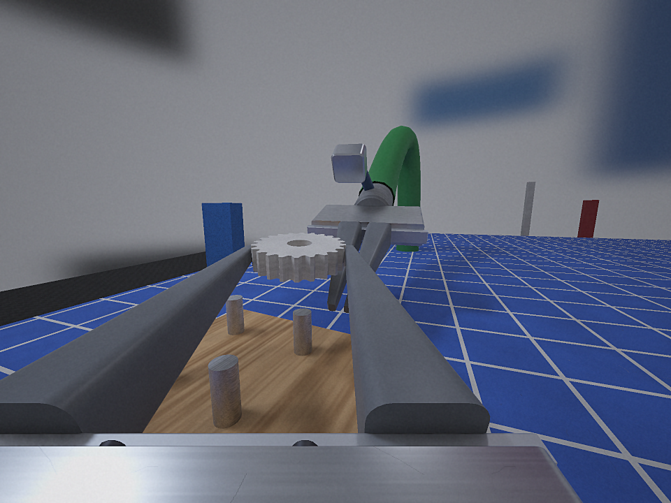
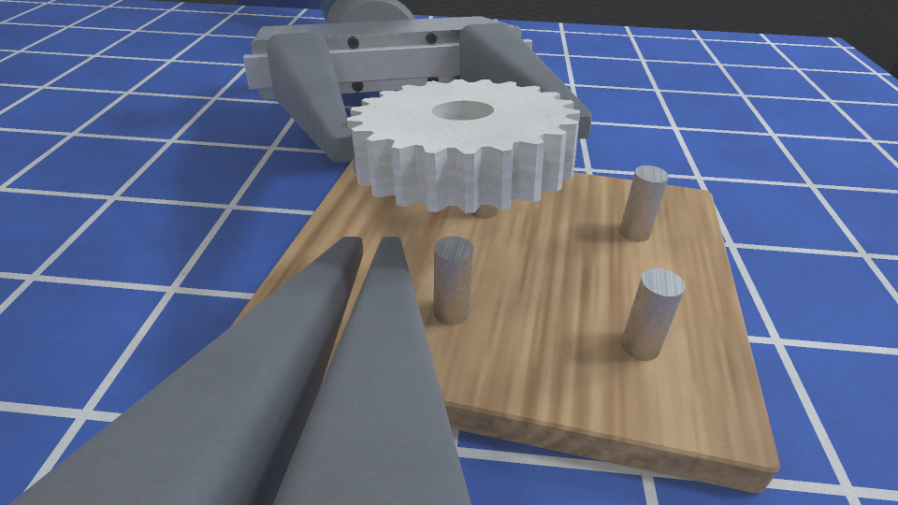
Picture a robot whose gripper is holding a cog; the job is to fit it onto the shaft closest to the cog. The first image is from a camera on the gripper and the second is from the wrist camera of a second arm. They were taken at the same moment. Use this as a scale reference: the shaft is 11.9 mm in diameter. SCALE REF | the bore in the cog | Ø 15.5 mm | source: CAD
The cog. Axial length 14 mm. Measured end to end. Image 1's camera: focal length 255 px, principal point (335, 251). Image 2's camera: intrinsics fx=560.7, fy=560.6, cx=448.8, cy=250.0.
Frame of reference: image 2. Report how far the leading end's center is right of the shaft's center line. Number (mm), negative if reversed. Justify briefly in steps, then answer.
Leading end at (463, 161), shaft at (454, 248)
Gap along the axis ≈ 30.9 mm
Pushed straight on, it lands at (459, 252)
Its miss has a component of 5.4 px right
Scale that way ≈ 3.35 px/mm
Offset = 5.4 / 3.35 = 1.6 mm
Answer: +1.6

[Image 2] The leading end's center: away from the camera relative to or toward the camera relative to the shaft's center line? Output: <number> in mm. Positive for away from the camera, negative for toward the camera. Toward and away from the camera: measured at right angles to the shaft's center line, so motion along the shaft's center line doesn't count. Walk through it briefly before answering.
Image 2: leading end at (463, 161), shaft at (454, 248)
Image 1: leading end at (300, 264), shaft at (302, 311)
Let g be the gap along the axis, d the offset away from image 2's camera, and s the offset to the right in image 2
s ≈ 1.6 mm
In image 2 it looks 22.8 mm out along the axis: 0.78 g + 0.62 d = 22.8
In image 1 it looks 29.5 mm out along the axis: 0.92 g - 0.35 d + 0.15 s = 29.5
Solving: g = 31.0 mm, d = -2.2 mm
Answer: -2.2

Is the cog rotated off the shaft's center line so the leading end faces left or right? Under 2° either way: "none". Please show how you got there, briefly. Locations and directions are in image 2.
Leading end at (463, 161)
10 mm back along its center line: (463, 124)
If it were straight, that would be at (465, 126)
The difference has a component of 2.1 px left
At about 3.97 px/mm, that's 2.1 / 3.97 = 0.5 mm
Its top leans asin(0.5 / 10) = 3° that way, so its leading end points right
Answer: Right

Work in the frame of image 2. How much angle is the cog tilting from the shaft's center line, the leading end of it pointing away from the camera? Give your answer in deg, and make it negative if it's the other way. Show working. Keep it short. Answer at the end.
If it were straight, the cog would be seen about 60° from end-on
It's seen about 67° from end-on
Its top leans 67 - 60 = 7° away from the camera, so its leading end points toward the camera
Answer: -7
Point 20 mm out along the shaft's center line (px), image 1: (301, 281)
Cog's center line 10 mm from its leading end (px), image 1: (299, 248)
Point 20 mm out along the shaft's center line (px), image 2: (456, 191)
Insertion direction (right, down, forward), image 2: [-0.02, 0.78, 0.63]
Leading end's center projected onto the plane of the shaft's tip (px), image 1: (301, 310)
